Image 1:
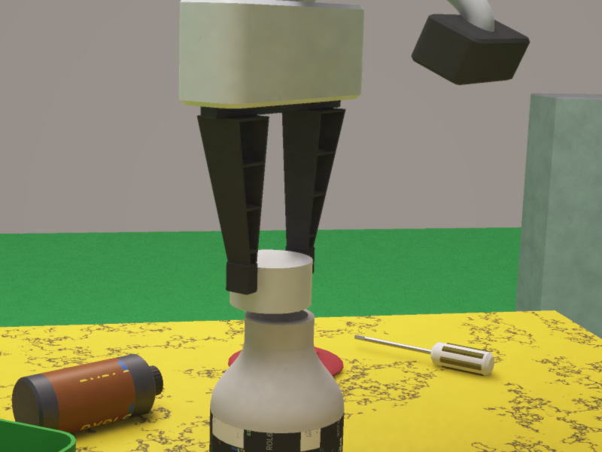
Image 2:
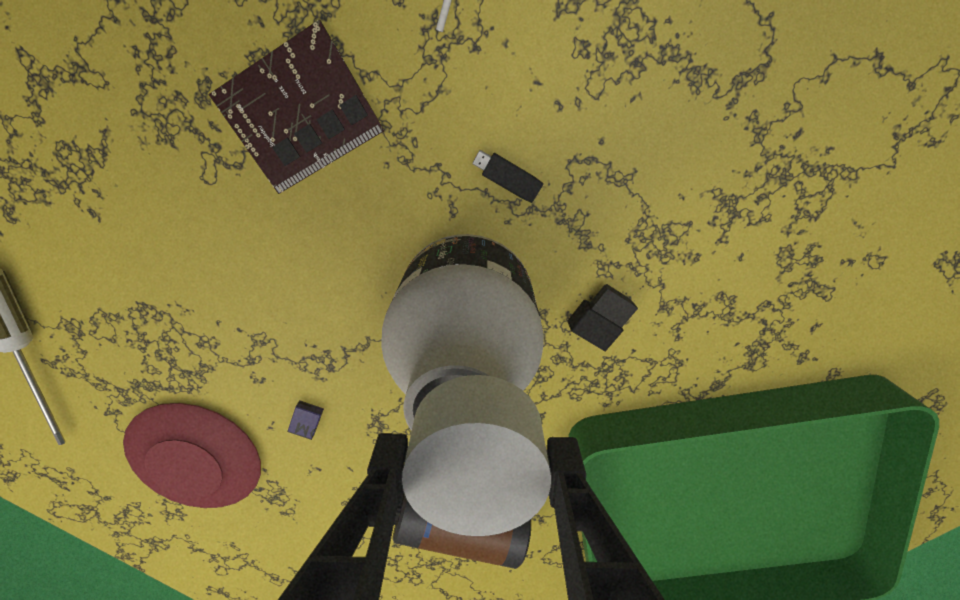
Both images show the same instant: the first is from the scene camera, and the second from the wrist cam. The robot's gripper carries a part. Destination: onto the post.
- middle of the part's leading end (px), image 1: (270, 302)
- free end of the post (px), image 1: (279, 314)
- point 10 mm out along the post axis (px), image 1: (280, 297)
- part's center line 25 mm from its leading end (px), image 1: (271, 259)
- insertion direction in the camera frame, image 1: [-0.03, 0.98, 0.19]
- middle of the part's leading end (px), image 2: (477, 428)
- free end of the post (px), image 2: (456, 412)
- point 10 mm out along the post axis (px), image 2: (454, 429)
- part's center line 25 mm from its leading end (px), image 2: (476, 481)
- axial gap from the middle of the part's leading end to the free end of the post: 8.2 mm
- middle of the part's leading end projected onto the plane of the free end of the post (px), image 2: (477, 414)
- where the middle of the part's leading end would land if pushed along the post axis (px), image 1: (270, 316)
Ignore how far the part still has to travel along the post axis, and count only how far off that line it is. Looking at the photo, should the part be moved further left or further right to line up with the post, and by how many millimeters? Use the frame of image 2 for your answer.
Further left, 8.2 mm
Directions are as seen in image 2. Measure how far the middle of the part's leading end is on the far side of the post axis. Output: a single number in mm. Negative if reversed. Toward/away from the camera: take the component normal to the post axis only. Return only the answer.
+0.6
